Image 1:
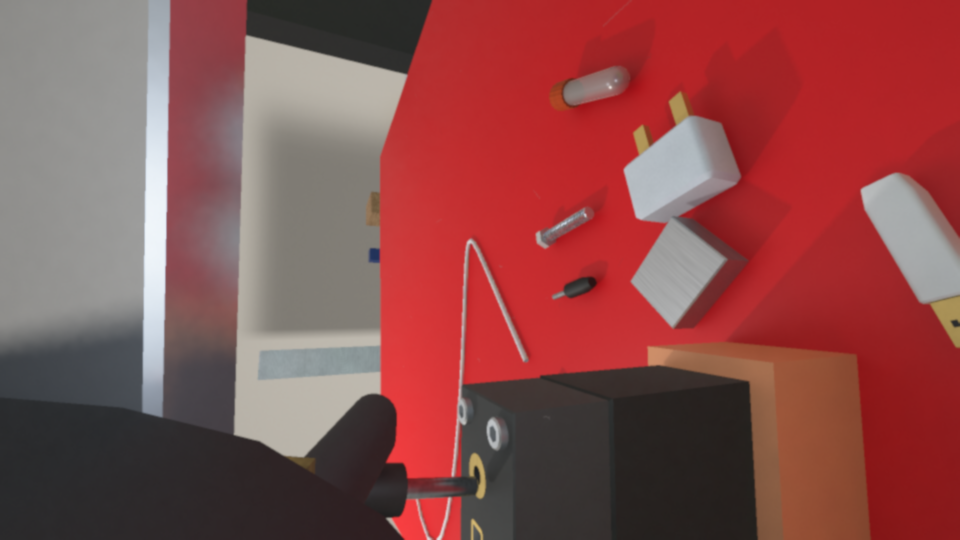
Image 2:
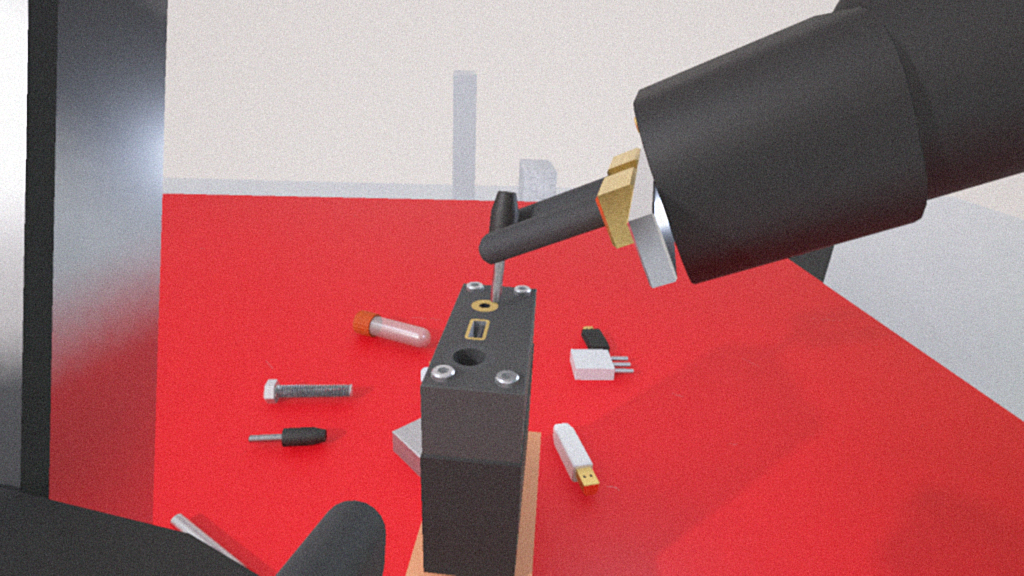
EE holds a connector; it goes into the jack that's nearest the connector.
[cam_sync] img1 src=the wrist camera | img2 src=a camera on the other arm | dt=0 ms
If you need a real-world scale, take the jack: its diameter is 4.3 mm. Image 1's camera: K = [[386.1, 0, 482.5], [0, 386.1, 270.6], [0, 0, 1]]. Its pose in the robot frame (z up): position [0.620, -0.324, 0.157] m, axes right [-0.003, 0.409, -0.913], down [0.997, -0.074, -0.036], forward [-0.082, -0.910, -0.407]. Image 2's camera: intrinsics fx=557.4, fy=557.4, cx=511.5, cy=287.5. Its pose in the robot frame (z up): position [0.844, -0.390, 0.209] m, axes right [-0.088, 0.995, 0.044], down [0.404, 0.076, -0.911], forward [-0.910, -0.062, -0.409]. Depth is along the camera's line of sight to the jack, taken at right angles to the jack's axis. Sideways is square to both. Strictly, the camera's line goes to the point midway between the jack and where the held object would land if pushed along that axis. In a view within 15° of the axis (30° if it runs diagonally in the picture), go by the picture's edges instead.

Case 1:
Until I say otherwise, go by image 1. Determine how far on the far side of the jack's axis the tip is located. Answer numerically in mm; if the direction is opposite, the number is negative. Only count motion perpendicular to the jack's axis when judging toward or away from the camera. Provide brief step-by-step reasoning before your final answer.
Image 1: tip at [476, 485], jack at [477, 475]
Image 2: tip at [495, 302], jack at [484, 305]
Let g be the gap along the axis, d the offset away from image 1's camera, and s the offset downward in image 1
s ≈ 2.1 mm
In image 1 it looks 0.6 mm out along the axis: 0.93 g + 0.36 d = 0.6
In image 2 it looks 3.8 mm across the axis (right is positive): -0.95 d + 0.32 s = 3.8
Solving: g = 1.9 mm, d = -3.3 mm
Final answer: -3.3

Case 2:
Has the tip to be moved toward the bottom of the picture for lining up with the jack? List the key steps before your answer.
Tip at [476, 485], jack at [477, 475]
Gap along the axis ≈ 1.9 mm
Pushed straight in, it lands at [483, 484]
Its miss has a component of 10.0 px toward the bottom of the picture
Scale that way ≈ 4.8 px/mm
Offset = 10.0 / 4.8 = 2.1 mm
Final answer: no

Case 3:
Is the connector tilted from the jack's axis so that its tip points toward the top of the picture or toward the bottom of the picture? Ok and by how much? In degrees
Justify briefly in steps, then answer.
Tip at [476, 485]
20 mm back along its center line: [390, 489]
If it were straight, that would be at [387, 504]
The difference has a component of 14.0 px toward the top of the picture
At about 5.5 px/mm, that's 14.0 / 5.5 = 2.5 mm
Its back end leans asin(2.5 / 20) = 7° that way, so its tip points toward the bottom of the picture
Final answer: 7° down

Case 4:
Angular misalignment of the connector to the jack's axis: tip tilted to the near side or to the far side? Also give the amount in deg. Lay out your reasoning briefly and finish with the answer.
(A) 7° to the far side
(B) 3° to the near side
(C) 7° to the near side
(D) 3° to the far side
If it were straight, the connector would be seen about 69° from end-on
It's seen about 62° from end-on
Its back end leans 69 - 62 = 7° to the near side, so its tip points to the far side
Final answer: A
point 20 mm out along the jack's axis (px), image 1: [393, 491]
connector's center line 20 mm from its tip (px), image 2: [501, 248]
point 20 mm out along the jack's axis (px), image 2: [486, 254]
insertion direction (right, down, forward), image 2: [-0.04, 0.91, 0.41]
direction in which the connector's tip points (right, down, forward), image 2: [-0.11, 0.96, 0.25]
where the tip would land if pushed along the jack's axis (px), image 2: [495, 307]
